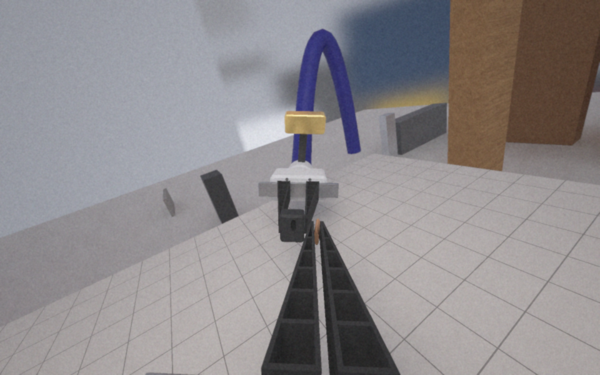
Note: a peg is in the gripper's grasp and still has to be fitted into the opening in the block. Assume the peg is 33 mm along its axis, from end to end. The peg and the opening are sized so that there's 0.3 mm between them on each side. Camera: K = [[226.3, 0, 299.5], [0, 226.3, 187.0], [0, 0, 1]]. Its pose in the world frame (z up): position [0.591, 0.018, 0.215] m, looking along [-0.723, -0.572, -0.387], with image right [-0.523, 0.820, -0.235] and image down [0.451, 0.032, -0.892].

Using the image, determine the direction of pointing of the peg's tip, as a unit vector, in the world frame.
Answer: [-0.85, -0.46, -0.26]
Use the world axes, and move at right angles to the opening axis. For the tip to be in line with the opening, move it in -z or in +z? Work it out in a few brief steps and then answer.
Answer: Move right ≈ -22.8 mm, along [-0.49, 0.84, -0.25]
Move away from the camera ≈ 2.7 mm, along [0.23, -0.15, -0.96]
z: -22.8 × -0.25 + 2.7 × -0.96 = 3.1 mm
=> +z
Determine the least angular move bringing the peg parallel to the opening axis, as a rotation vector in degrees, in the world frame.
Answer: [-5, 7, 4]
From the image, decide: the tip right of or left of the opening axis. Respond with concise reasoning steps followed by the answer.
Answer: Tip at (318, 224), opening at (293, 225)
Gap along the axis ≈ 0.9 mm
Pushed straight in, it lands at (318, 224)
Its miss has a component of 24.8 px right
Scale that way ≈ 1.09 px/mm
Offset = 24.8 / 1.09 = 22.8 mm
=> right
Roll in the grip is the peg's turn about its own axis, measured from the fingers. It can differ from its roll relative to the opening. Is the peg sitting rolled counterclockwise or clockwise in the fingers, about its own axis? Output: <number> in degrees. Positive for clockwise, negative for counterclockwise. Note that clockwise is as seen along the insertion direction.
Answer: -6
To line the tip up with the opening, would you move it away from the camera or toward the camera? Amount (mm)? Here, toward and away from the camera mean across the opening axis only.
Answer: away, 2.7 mm
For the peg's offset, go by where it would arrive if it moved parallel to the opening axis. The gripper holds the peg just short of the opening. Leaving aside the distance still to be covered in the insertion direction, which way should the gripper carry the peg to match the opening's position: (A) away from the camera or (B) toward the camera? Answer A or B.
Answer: A
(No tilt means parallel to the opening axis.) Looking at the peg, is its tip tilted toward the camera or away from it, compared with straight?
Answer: away
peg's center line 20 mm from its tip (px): (317, 232)
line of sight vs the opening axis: 27°
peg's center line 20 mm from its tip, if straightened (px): (319, 235)
